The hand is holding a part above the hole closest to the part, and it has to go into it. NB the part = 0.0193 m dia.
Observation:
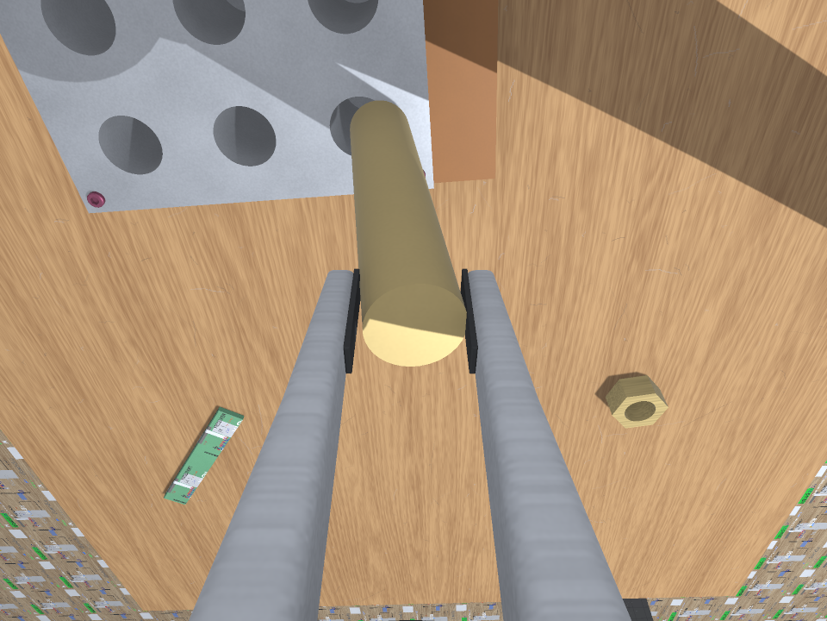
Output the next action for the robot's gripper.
Swing the part's back end 6 deg left and 3 deg to the far side, pivoting on its tip. Shift the part 6.1 mm left and 2.1 mm to the far side. Then guide it straight in.

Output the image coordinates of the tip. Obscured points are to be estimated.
[379, 130]

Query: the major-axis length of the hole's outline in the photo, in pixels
64

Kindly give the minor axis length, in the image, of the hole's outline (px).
60

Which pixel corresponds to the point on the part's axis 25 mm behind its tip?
[385, 161]

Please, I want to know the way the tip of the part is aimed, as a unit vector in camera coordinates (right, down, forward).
[-0.11, -0.60, 0.79]

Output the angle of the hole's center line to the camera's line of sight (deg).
21

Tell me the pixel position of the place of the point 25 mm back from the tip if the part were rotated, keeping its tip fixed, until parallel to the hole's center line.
[375, 163]

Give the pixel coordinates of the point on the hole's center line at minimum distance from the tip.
[360, 133]

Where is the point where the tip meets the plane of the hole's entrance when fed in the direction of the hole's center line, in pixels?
[380, 125]
